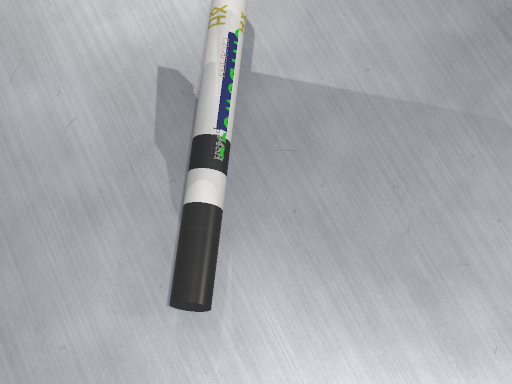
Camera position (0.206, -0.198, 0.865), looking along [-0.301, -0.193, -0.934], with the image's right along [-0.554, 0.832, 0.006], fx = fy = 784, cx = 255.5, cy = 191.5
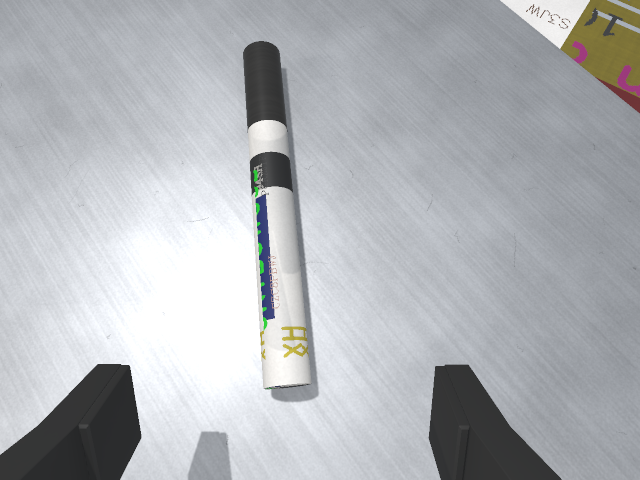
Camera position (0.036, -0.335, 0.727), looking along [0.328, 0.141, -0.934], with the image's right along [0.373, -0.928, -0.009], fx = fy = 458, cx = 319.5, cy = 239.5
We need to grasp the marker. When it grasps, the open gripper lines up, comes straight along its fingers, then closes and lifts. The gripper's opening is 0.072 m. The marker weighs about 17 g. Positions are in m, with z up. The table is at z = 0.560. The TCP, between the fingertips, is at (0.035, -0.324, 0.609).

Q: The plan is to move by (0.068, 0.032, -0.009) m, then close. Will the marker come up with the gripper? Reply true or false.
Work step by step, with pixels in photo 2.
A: Open fingertips: (165, 154) and (389, 154)
Their height above the table: 0.040 m
Way in: clear.
Between the pads: nothing. They close 0.023 m short of it.
Answer: false
